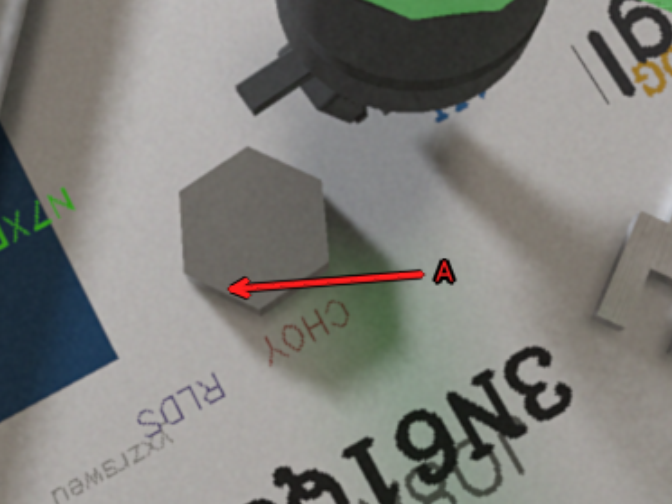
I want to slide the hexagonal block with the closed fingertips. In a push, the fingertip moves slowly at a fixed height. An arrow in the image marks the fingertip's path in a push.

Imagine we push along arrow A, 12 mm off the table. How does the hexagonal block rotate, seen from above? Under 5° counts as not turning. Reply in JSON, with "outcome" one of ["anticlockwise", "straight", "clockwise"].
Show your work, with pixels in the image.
The push goes from [420, 274] to [232, 289].
In the image, it goes mostly left.
The center of mass is at [254, 231].
The push's line passes below the center of mass.
Pushing left, below the center of mass, turns it clockwise.
Answer: {"outcome": "clockwise"}
